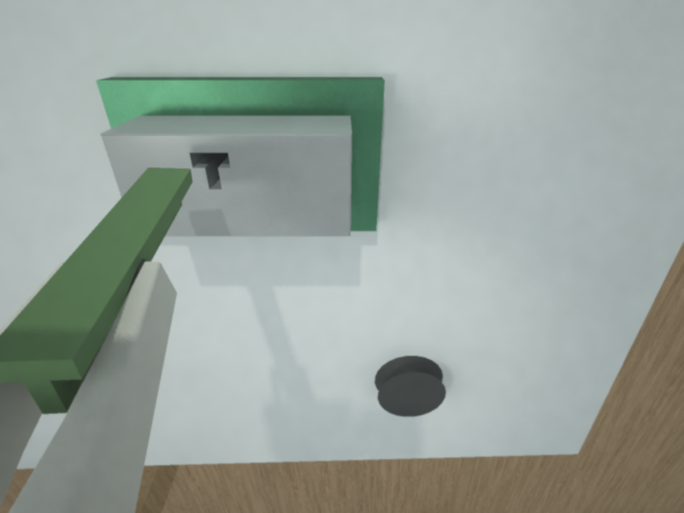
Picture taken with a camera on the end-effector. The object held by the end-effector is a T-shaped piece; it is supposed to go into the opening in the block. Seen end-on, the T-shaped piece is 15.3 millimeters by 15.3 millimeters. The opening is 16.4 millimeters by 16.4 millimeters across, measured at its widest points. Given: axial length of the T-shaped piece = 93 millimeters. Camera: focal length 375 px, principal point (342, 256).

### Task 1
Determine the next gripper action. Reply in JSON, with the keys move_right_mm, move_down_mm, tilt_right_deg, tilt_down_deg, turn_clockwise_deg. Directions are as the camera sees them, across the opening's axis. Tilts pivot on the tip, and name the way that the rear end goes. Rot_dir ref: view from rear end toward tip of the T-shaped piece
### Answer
{"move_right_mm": 9.3, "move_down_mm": 0.6, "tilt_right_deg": -6, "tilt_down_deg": -2, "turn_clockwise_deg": -4}

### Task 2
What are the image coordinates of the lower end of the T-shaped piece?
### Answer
(173, 186)

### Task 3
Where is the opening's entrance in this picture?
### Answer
(212, 171)

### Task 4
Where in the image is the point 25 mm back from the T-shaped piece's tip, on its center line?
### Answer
(153, 217)

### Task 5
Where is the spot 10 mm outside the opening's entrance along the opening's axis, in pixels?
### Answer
(205, 179)

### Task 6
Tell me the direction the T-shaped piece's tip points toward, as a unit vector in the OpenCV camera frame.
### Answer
[-0.11, -0.56, 0.82]

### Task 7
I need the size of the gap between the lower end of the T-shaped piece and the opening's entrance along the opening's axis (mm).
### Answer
19.7

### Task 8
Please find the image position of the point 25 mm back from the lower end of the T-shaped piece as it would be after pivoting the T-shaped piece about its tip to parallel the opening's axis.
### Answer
(144, 214)

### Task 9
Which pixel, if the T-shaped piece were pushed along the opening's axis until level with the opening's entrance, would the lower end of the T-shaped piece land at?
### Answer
(190, 170)

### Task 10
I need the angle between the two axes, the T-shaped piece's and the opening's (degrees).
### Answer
7
